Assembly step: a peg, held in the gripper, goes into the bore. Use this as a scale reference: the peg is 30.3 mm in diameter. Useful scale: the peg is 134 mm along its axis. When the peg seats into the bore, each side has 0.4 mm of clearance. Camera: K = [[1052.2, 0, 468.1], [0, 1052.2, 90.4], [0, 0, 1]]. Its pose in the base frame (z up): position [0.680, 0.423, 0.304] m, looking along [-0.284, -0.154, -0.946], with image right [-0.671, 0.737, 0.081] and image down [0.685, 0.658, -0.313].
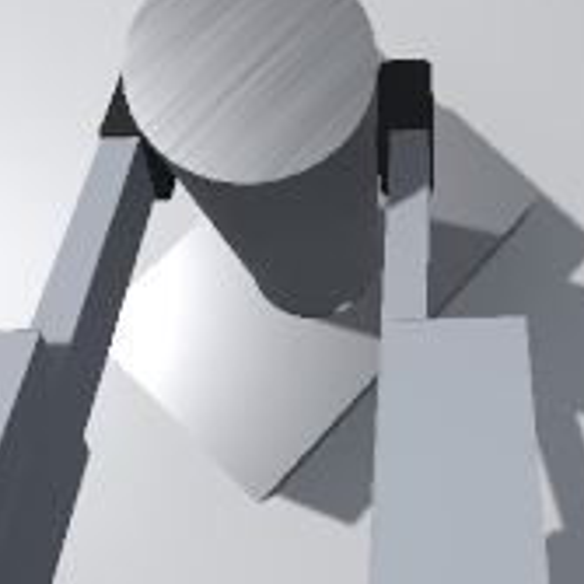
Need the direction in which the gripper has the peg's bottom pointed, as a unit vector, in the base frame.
[0.00, 0.00, -1.00]

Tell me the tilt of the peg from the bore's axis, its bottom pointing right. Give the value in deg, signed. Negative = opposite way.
0

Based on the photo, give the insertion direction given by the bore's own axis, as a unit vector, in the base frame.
[0.00, 0.00, -1.00]

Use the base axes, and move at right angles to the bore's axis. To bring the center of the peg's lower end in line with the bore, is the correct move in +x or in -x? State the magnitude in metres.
+x, 0.0002 m

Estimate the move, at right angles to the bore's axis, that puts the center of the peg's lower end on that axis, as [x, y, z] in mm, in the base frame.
[0.2, -0.1, 0.0]
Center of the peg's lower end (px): (313, 249)
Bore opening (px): (314, 254)
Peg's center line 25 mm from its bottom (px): (307, 230)
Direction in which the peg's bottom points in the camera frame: [-0.08, 0.31, 0.95]
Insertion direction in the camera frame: [-0.08, 0.31, 0.95]
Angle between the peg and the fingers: 56 degrees
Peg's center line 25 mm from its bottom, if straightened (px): (307, 230)
